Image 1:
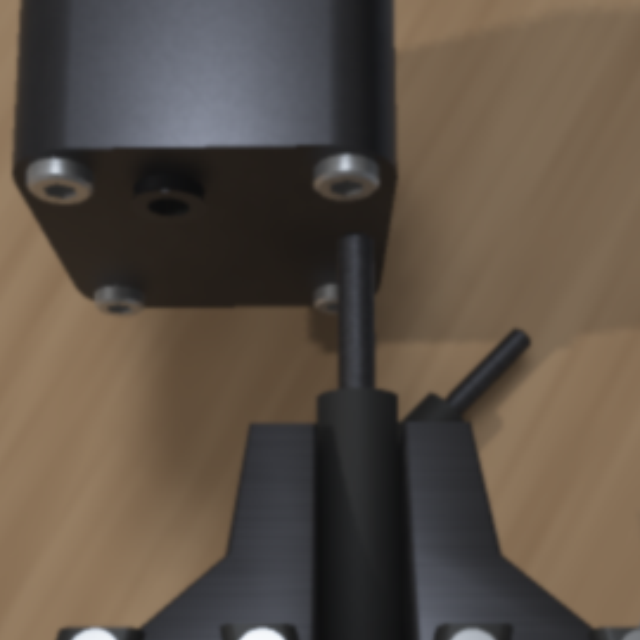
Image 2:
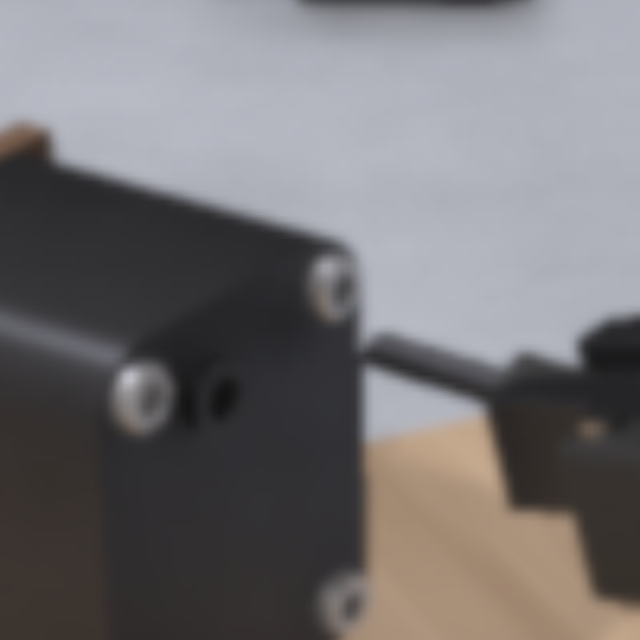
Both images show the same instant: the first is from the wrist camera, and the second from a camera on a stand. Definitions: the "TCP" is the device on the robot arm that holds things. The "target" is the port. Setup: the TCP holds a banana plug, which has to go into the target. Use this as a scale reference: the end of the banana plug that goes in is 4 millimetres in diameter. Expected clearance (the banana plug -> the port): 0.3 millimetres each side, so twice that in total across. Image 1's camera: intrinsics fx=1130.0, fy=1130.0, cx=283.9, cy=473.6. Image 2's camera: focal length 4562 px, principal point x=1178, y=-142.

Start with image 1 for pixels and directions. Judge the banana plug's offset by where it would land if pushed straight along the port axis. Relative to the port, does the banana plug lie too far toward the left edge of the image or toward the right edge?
It lies too far toward the right edge.

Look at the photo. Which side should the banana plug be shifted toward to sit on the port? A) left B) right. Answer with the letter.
A

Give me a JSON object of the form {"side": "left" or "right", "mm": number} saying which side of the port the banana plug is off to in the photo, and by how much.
{"side": "right", "mm": 20.2}

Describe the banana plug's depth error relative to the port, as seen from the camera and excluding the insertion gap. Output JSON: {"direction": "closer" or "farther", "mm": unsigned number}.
{"direction": "farther", "mm": 1.1}

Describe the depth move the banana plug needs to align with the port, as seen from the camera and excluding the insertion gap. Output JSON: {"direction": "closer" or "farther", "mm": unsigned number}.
{"direction": "closer", "mm": 1.1}

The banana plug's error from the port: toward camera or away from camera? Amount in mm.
Away from camera, 1.1 mm.
